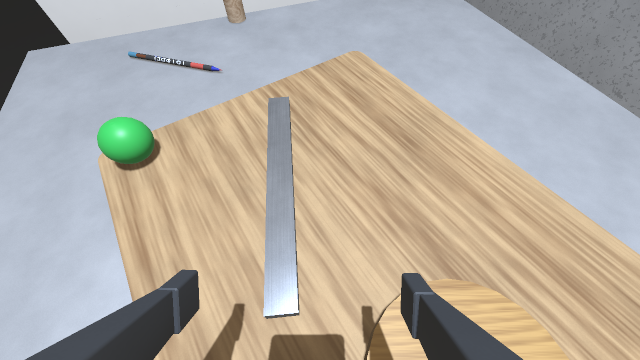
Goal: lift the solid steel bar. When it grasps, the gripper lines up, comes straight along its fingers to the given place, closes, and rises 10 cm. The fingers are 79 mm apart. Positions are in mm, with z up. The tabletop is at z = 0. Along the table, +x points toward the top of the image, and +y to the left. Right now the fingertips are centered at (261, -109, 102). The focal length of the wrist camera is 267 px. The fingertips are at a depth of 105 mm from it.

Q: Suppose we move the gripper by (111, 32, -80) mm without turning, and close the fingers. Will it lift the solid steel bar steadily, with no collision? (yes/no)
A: no
